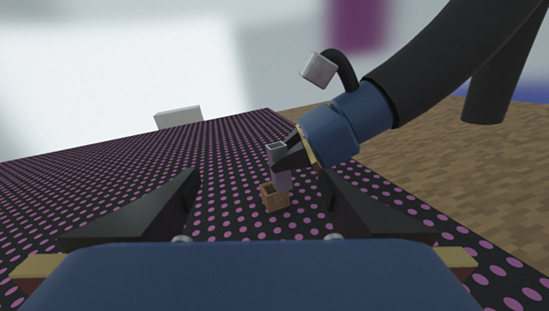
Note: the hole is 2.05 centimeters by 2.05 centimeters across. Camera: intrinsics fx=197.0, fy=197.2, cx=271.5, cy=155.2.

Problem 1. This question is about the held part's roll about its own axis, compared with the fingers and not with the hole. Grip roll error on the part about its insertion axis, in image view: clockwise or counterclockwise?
counterclockwise
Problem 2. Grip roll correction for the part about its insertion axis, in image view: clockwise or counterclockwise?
clockwise
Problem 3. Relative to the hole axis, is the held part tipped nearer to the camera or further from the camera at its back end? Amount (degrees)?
4 deg further
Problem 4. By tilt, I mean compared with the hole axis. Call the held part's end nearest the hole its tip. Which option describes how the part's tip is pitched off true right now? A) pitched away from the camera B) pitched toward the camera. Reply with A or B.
B
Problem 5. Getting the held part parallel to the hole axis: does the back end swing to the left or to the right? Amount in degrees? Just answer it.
1 deg right
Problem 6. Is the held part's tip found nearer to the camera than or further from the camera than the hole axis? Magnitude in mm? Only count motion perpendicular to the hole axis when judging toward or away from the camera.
Unclear from this view: probably between 13 mm nearer and 3 mm nearer. A closer look or another angle would help.
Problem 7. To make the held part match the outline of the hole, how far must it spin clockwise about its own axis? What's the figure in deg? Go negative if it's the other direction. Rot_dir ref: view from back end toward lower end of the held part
-1
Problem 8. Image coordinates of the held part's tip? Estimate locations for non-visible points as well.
(282, 187)
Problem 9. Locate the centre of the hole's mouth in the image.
(273, 186)
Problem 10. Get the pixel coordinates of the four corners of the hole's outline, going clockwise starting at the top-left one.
(263, 185), (277, 180), (283, 188), (268, 193)
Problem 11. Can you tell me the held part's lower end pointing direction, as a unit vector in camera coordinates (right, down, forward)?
[0.17, 0.92, 0.36]
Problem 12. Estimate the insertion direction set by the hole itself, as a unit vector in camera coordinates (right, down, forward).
[0.14, 0.89, 0.42]
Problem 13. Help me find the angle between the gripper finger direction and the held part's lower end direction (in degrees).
68
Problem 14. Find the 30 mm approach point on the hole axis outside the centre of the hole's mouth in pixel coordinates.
(269, 166)
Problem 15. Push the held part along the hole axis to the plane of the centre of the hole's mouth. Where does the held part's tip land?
(283, 188)
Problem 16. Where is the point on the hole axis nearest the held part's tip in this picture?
(272, 185)
